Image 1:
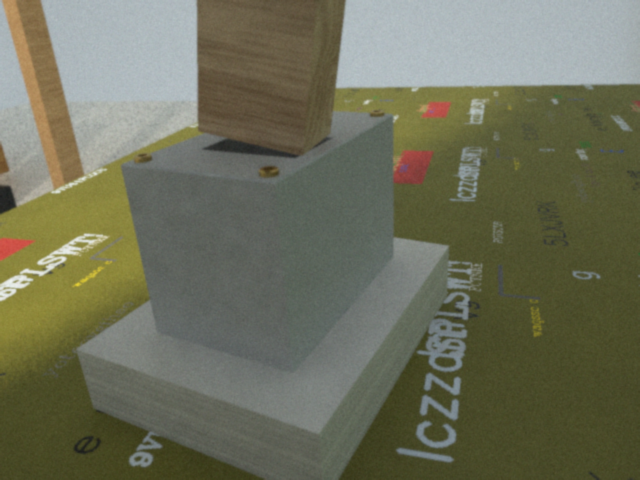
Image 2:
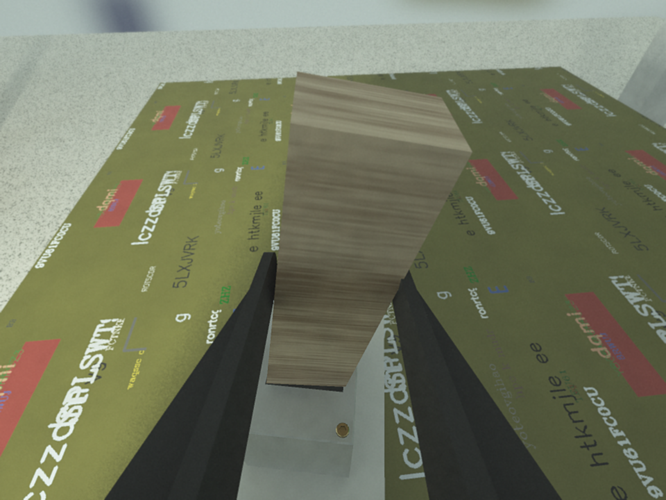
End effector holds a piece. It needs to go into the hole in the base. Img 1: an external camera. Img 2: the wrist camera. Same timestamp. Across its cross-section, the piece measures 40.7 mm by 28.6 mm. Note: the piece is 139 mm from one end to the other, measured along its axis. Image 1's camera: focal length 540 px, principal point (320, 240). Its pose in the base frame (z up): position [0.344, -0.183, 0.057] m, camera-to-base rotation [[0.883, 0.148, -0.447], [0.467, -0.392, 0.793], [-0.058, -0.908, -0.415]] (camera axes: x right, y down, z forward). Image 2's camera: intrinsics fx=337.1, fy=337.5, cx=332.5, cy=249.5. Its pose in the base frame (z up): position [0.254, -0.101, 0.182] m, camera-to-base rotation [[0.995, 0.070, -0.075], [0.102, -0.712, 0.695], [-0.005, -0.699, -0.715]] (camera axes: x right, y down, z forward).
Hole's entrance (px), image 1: (267, 143)
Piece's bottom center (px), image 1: (266, 132)
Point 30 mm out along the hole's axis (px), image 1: (259, 59)
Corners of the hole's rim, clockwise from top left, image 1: (199, 149), (244, 131), (333, 137), (295, 158)
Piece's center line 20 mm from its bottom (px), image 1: (269, 77)
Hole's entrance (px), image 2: (308, 361)
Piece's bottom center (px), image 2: (307, 358)
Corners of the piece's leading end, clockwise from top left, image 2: (272, 332), (343, 336), (345, 386), (266, 383)
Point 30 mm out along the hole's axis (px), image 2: (304, 333)
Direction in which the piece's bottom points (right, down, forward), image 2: [-0.18, 0.67, 0.72]
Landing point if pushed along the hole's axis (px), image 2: (307, 361)
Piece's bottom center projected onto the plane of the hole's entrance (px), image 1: (267, 143)
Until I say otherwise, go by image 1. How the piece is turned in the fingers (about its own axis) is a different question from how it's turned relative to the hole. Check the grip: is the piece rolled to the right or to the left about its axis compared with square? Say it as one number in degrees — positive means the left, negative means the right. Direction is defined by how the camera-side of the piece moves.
-1
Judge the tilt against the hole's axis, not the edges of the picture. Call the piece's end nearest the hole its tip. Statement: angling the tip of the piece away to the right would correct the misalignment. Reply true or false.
true
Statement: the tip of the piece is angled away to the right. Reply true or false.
false
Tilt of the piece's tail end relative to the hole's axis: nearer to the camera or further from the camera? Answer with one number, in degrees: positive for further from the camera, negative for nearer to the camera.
-6
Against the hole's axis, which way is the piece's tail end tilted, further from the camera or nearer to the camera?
Nearer
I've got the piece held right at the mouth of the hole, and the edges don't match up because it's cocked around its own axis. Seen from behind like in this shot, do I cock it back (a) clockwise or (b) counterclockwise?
a
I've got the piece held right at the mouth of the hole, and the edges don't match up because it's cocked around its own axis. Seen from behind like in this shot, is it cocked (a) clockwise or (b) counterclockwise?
b
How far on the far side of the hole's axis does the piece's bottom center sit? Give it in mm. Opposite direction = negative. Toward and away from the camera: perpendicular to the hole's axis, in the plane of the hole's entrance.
0
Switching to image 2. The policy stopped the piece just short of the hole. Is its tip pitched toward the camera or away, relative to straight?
Its tip is pitched away from the camera.
